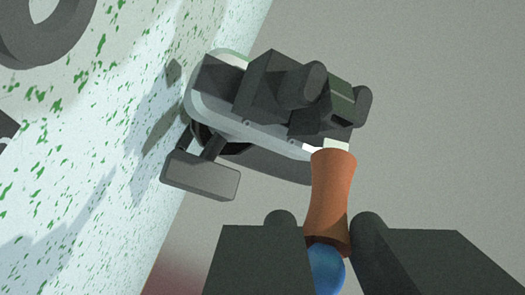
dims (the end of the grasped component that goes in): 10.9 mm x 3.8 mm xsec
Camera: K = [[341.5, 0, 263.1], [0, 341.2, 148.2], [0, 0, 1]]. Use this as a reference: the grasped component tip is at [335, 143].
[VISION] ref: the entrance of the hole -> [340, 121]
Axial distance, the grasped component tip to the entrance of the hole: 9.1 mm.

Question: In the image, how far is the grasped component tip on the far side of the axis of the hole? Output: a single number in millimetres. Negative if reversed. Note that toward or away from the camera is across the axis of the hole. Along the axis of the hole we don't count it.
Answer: 3.1

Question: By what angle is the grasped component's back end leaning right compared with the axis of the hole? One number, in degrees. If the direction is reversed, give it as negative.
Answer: -11

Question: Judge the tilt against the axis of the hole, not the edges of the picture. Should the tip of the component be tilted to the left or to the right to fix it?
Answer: The tip should be tilted to the left.

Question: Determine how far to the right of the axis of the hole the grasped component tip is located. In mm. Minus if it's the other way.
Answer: -3.5

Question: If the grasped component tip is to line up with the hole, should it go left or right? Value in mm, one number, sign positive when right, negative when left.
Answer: 3.5

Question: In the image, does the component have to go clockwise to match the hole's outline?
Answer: Yes.

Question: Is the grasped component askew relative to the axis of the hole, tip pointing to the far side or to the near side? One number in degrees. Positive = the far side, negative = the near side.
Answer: 3

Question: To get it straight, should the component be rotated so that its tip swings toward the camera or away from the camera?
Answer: Toward the camera

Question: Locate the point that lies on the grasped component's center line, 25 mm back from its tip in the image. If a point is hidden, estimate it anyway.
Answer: [330, 190]

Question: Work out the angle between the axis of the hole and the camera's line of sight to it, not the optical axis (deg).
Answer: 48

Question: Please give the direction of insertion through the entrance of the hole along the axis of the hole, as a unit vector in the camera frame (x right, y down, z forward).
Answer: [0.02, -0.78, 0.62]

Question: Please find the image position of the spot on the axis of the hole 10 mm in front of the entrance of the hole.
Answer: [343, 138]

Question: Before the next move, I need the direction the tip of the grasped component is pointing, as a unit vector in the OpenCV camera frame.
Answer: [0.21, -0.76, 0.62]

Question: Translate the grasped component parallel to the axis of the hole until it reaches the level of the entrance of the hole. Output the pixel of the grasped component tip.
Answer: [333, 127]

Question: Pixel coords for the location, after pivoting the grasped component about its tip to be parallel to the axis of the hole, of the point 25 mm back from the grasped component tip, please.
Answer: [342, 191]
